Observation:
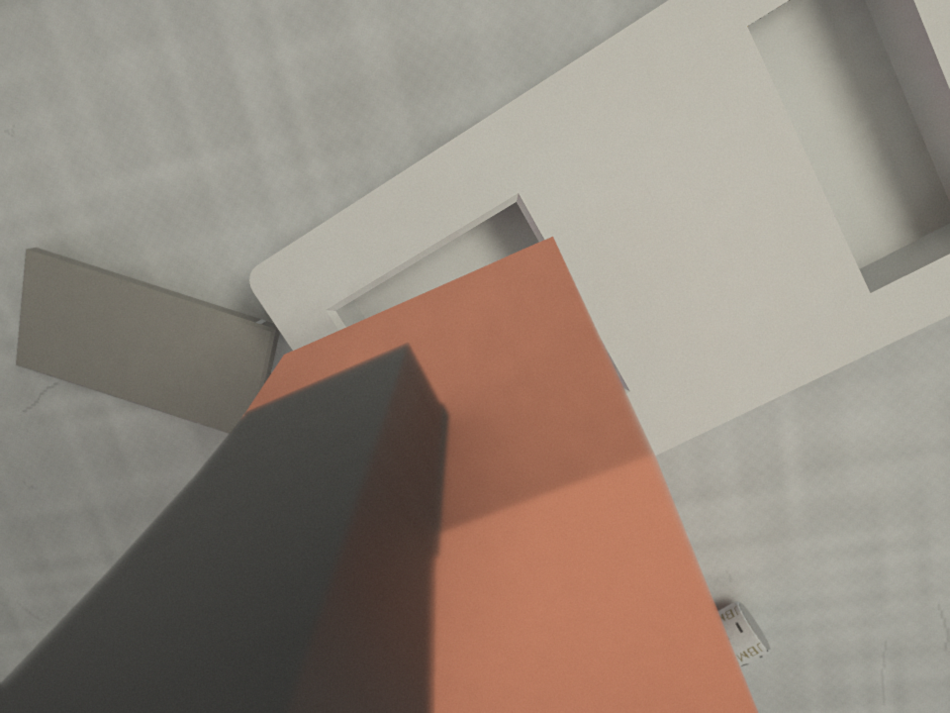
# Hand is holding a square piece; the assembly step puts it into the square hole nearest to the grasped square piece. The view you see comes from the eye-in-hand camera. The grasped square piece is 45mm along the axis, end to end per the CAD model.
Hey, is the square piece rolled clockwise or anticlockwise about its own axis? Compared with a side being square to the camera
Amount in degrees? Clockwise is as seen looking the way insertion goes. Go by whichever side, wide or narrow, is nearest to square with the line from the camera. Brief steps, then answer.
Across its leading end, its midline runs from (353, 466) to (606, 365)
Square to the camera, that would run from (337, 417) to (614, 417)
So it's rolled about 24° anticlockwise
Answer: anticlockwise, 24°

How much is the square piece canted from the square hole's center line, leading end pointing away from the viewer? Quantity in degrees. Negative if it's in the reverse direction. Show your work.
Leading end at (475, 417)
30 mm back along its center line: (475, 593)
If it were straight, that would be at (440, 554)
The difference has a component of 30.1 px away from the viewer
At about 10.42 px/mm, that's 30.1 / 10.42 = 2.9 mm
Its rear end leans asin(2.9 / 30) = 6° that way, so its leading end points toward the viewer
Answer: -6

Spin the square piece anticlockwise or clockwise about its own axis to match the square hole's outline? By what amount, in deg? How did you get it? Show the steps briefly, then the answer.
Across its leading end, its midline runs from (353, 466) to (606, 365)
Matched to the square hole, that would run from (362, 478) to (599, 351)
So it's rolled about 7° clockwise
Answer: anticlockwise, 7°

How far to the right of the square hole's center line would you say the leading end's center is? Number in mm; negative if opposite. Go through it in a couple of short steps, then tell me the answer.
Leading end at (475, 417), square hole at (477, 350)
Gap along the axis ≈ 28.3 mm
Pushed straight in, it lands at (491, 354)
Its miss has a component of 14.9 px to the right
Scale that way ≈ 6.02 px/mm
Offset = 14.9 / 6.02 = 2.5 mm
Answer: 2.5

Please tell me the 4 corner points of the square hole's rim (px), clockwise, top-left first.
(333, 312), (516, 202), (622, 389), (443, 480)

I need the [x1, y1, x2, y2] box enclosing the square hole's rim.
[333, 202, 622, 480]

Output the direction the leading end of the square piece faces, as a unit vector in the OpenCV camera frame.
[0.00, -0.40, 0.92]

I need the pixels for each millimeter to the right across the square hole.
6.0

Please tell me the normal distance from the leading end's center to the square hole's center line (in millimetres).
2.5 mm
